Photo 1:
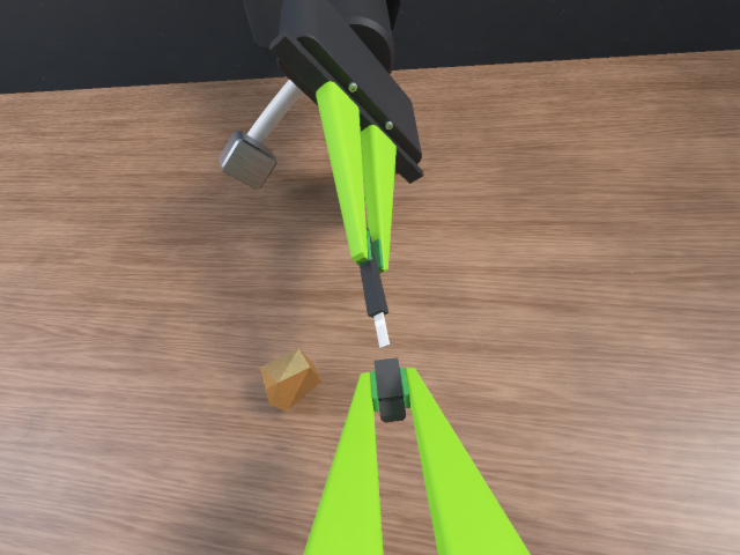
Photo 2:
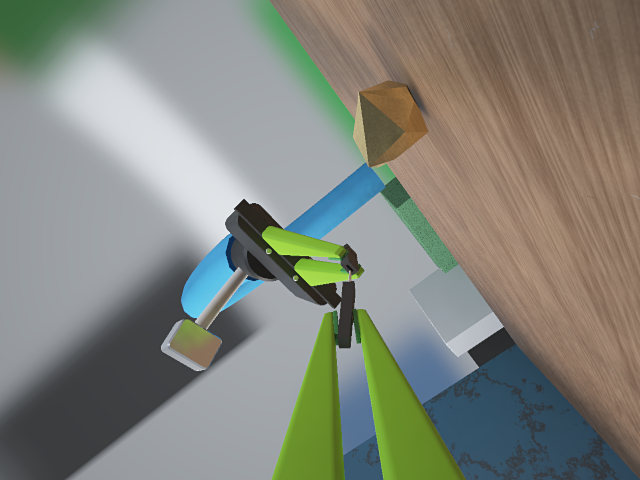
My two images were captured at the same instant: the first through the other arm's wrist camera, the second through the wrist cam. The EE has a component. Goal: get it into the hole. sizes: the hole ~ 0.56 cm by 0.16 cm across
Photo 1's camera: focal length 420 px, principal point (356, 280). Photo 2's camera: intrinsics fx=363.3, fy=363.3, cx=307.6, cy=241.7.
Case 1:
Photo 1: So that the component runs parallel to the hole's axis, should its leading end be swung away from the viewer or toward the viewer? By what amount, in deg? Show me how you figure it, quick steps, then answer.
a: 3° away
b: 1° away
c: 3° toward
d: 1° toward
Leading end at (384, 346)
30 mm back along its center line: (372, 283)
If it were straight, that would be at (377, 284)
The difference has a component of 1.8 px toward the viewer
At about 1.09 px/mm, that's 1.8 / 1.09 = 1.7 mm
Its rear end leans asin(1.7 / 30) = 3° that way, so its leading end points away from the viewer
=> c
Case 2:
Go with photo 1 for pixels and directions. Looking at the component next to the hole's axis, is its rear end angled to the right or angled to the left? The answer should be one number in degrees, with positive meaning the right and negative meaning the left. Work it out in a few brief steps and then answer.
Leading end at (384, 346)
30 mm back along its center line: (372, 283)
If it were straight, that would be at (377, 284)
The difference has a component of 4.6 px to the left
At about 2.2 px/mm, that's 4.6 / 2.2 = 2.1 mm
Its rear end leans asin(2.1 / 30) = 4° that way, so its leading end points to the right
=> -4
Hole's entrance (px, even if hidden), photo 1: (386, 361)
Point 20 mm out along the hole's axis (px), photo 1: (380, 317)
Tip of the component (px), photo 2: (350, 274)
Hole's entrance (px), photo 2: (349, 268)
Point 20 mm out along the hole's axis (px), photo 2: (351, 286)
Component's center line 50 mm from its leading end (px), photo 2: (345, 328)
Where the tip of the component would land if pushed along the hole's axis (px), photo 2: (349, 268)
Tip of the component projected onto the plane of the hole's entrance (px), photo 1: (386, 361)
